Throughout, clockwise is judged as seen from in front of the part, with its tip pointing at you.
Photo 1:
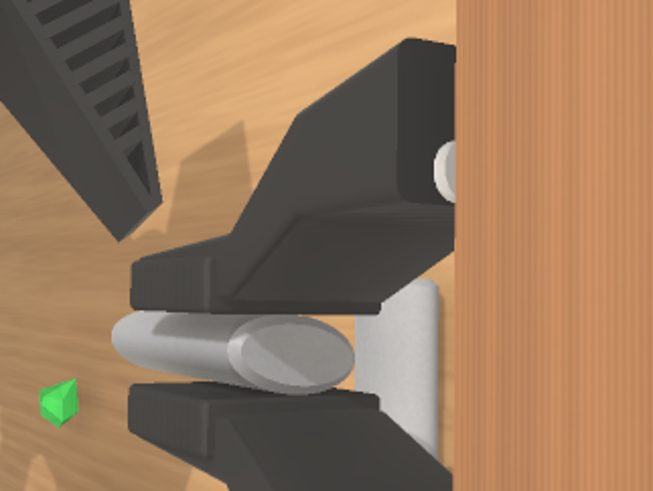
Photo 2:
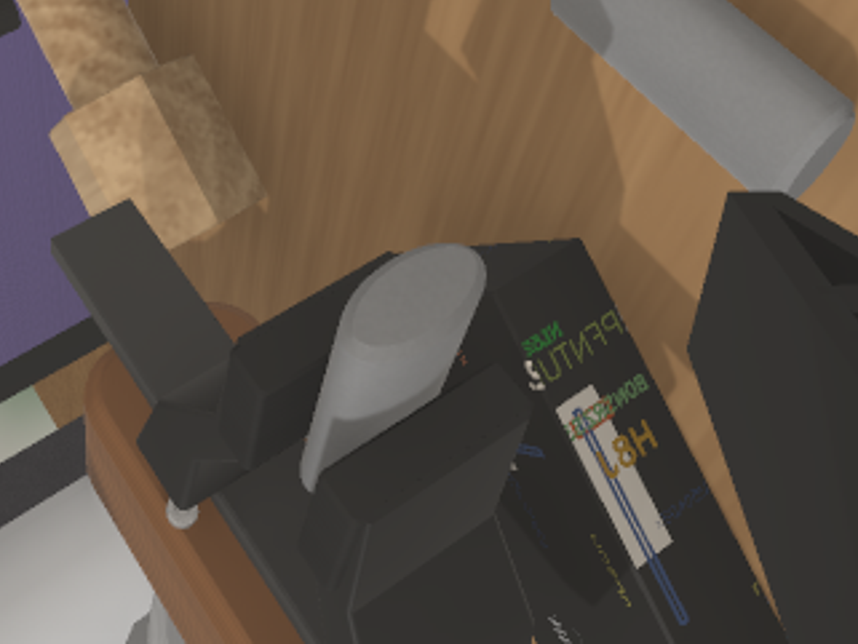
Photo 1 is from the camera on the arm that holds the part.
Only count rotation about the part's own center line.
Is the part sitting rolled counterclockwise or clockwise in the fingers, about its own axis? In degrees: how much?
Counterclockwise, 5°
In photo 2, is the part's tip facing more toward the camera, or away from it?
Toward
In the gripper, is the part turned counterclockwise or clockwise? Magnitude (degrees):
Counterclockwise, 5°
